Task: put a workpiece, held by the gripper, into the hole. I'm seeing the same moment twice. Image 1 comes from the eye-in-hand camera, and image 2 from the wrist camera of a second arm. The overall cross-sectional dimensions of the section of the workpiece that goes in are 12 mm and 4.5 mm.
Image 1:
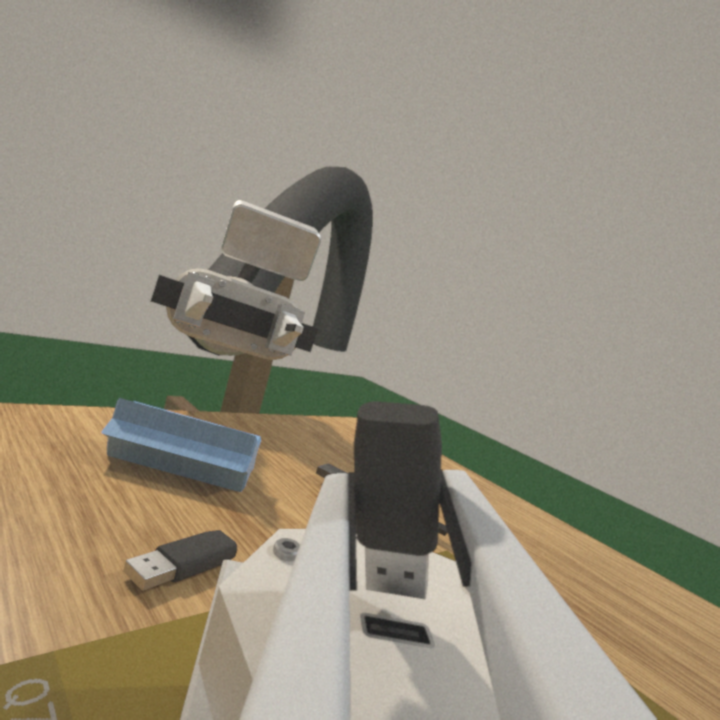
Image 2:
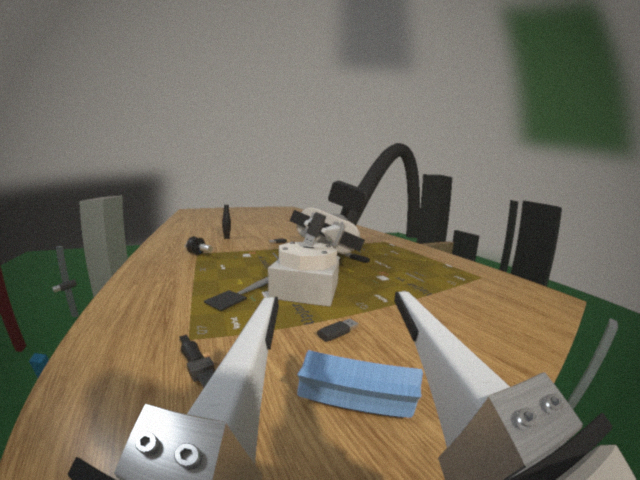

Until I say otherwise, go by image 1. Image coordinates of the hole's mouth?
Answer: (397, 630)
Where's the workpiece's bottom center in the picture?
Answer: (397, 586)
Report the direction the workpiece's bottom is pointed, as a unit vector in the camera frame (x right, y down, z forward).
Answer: [0.02, 0.93, 0.36]
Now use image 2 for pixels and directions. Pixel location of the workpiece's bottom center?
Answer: (308, 244)
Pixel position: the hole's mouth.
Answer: (308, 247)
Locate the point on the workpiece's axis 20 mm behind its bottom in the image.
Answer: (314, 228)
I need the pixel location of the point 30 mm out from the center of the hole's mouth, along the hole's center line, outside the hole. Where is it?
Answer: (309, 222)
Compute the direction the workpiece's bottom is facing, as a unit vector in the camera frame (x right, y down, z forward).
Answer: [-0.39, 0.92, 0.07]
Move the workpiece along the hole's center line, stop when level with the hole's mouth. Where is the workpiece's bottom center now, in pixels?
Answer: (307, 248)
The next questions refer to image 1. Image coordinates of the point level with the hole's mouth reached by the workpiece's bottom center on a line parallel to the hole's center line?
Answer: (390, 608)
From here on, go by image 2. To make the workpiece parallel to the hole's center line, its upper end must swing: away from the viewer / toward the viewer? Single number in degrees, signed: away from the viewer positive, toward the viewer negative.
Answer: -7
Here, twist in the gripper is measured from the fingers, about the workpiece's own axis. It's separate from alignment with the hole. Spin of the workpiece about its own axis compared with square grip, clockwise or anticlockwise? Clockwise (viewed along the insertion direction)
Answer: Clockwise
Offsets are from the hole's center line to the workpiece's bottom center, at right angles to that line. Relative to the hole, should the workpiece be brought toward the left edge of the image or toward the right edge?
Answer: It should be brought toward the right edge.
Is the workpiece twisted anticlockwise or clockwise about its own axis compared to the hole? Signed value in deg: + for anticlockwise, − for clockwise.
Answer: -18
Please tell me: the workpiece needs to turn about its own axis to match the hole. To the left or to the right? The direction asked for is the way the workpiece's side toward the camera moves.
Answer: Right
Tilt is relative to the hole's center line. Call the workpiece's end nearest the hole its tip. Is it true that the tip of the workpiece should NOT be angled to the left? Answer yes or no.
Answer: yes
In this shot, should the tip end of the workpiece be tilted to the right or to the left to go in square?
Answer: It should be tilted to the right.
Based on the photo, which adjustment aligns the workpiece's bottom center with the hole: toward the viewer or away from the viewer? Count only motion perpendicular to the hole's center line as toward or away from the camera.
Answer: Away
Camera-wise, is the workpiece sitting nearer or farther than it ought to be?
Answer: nearer
